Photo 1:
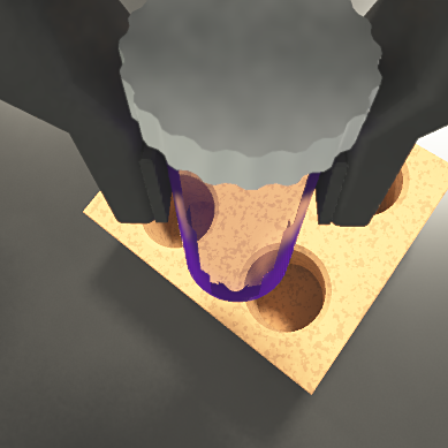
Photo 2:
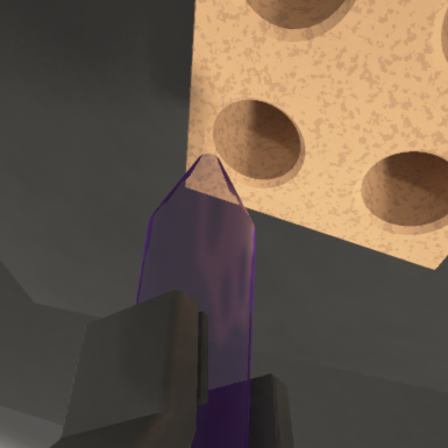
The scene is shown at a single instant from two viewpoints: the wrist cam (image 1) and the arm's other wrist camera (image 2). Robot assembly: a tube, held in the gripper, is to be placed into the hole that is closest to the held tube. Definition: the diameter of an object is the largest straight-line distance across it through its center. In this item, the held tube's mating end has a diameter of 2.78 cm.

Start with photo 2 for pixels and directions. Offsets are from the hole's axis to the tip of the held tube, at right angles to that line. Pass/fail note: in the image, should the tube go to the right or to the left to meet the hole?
To the right

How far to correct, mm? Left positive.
-9.9 mm

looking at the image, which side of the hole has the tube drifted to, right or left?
left

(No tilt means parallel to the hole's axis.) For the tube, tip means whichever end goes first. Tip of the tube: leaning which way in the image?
Left

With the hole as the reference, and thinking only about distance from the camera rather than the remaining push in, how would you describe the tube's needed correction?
Further from the camera

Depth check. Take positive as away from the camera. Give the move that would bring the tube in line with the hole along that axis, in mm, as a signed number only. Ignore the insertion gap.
+9.3

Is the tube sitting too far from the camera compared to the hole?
No
